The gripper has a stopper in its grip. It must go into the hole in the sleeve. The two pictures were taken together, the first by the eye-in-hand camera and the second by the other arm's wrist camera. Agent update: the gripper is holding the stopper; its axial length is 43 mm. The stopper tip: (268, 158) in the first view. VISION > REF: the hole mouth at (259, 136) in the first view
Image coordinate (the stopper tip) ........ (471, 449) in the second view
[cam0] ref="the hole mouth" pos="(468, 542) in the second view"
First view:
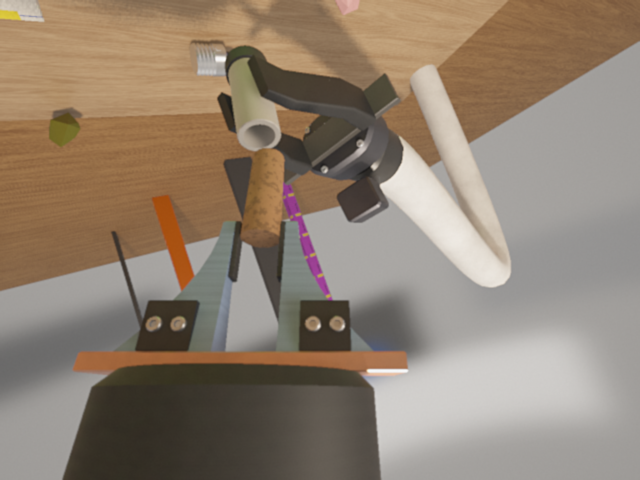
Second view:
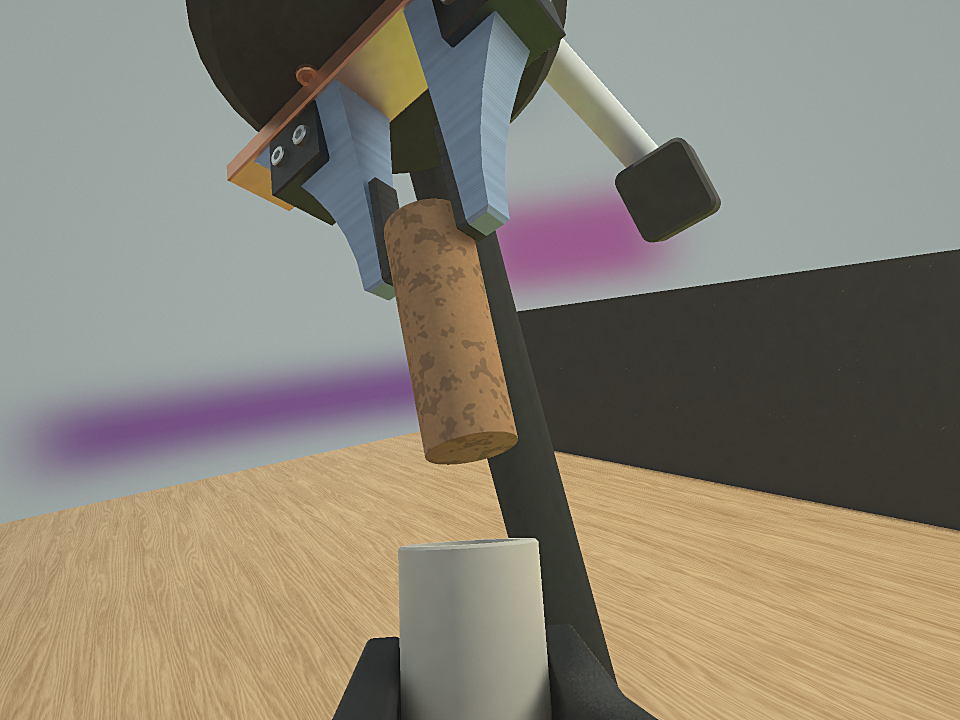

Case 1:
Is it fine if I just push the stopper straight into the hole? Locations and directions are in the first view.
Not yet. Tilt the stopper's back end 12.8° right and 2.8° away from the camera, pivoting on its leading end. Move the stopper 2 mm left and 1 mm towards the camera. Then guide it straight in.
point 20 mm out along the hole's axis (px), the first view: (265, 168)
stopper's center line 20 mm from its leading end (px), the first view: (265, 192)
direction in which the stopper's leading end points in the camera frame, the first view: [0.00, -0.89, 0.46]
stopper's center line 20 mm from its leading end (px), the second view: (449, 337)
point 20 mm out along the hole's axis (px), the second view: (461, 413)
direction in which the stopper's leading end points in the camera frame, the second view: [0.20, 0.88, -0.43]
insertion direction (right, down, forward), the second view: [0.06, 0.96, -0.27]
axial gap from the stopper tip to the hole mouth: 14 mm
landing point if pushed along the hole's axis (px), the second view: (476, 542)
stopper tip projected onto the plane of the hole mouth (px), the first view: (264, 137)
